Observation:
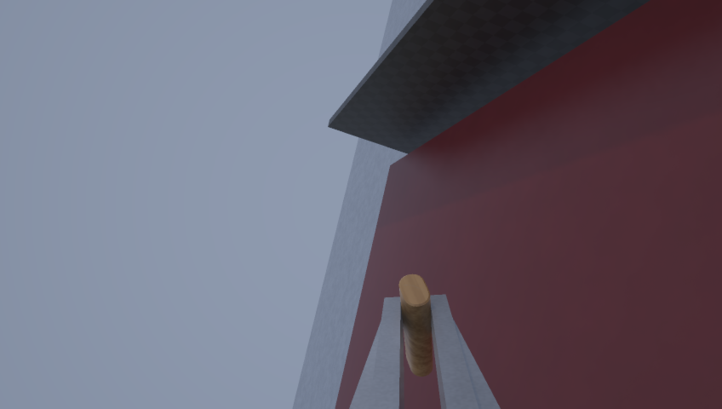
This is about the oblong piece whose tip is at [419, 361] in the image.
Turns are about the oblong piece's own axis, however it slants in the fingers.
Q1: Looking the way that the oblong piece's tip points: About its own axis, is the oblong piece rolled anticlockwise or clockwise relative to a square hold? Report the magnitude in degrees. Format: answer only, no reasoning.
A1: 16° anticlockwise

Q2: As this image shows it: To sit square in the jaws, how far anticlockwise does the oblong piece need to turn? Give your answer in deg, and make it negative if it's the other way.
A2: -16
